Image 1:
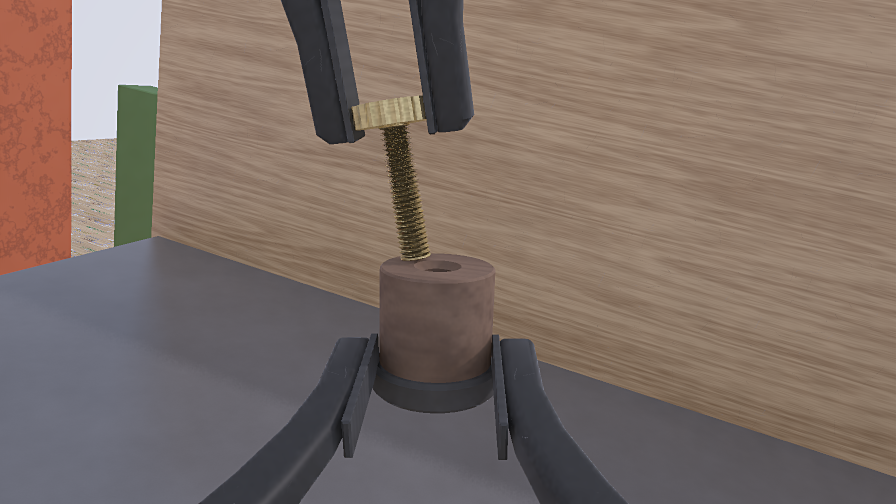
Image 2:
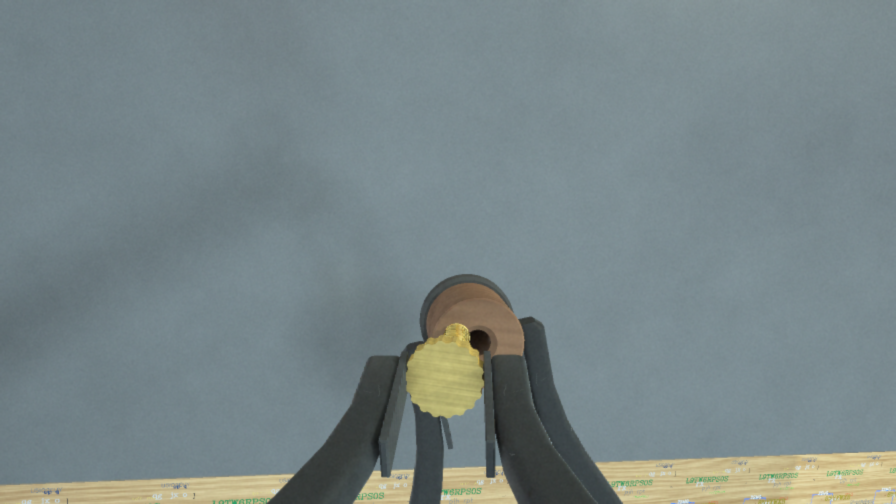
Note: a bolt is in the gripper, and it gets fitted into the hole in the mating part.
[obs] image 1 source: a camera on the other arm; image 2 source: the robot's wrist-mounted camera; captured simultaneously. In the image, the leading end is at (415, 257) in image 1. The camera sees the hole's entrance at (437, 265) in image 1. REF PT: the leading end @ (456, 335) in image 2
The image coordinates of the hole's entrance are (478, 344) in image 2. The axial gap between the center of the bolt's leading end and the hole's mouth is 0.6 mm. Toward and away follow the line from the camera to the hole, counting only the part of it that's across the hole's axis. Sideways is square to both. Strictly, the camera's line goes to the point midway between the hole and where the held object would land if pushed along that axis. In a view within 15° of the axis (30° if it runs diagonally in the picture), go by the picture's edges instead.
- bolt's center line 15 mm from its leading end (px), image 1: (402, 179)
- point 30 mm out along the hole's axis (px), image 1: (442, 98)
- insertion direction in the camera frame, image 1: [-0.03, 0.97, 0.24]
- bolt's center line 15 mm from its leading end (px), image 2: (451, 356)
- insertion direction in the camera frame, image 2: [-0.09, -0.15, 0.98]
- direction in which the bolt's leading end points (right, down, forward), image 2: [0.09, -0.15, 0.98]
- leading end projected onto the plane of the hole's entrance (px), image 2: (456, 334)
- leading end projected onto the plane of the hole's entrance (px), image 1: (415, 260)

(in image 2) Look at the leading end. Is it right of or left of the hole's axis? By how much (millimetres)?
3.6 mm left

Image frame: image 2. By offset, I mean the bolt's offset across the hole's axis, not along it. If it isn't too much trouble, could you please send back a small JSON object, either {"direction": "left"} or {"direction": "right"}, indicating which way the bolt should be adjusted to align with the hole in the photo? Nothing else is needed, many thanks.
{"direction": "right"}

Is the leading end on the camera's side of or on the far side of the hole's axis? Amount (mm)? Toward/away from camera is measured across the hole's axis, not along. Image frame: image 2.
4.1 mm to the camera's side

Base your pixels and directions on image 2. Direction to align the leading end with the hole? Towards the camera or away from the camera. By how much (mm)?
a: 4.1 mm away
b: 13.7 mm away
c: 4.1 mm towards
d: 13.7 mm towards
a

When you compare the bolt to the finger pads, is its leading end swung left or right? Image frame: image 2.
right

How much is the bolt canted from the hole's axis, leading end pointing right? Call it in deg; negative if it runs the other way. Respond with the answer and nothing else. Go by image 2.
10

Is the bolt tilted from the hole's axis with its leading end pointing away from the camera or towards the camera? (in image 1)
towards
